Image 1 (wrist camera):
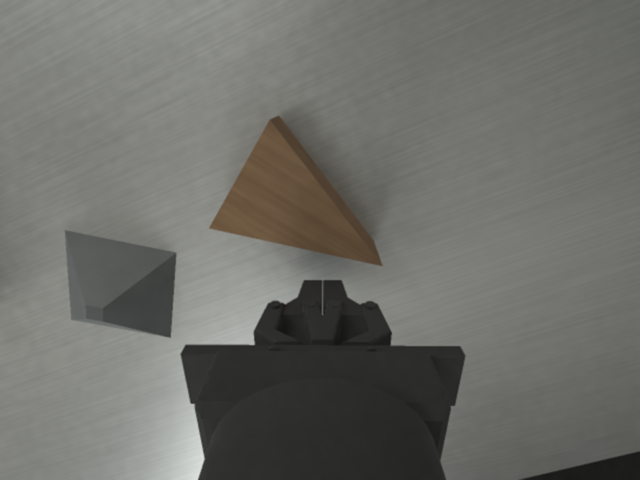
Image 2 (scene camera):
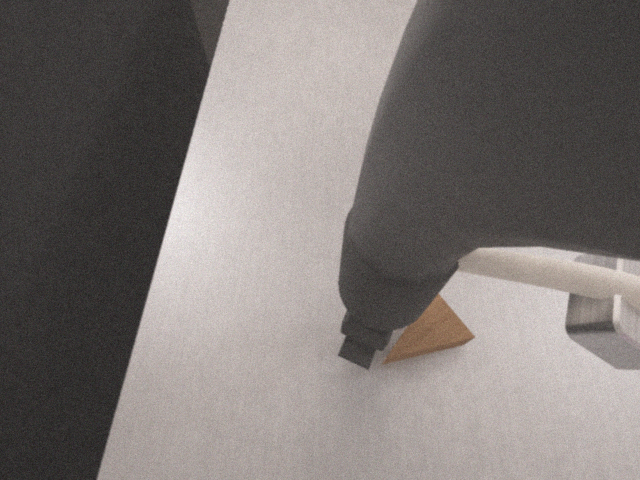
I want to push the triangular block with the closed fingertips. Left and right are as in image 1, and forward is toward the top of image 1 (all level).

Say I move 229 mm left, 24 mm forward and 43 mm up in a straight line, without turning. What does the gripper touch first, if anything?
Nothing
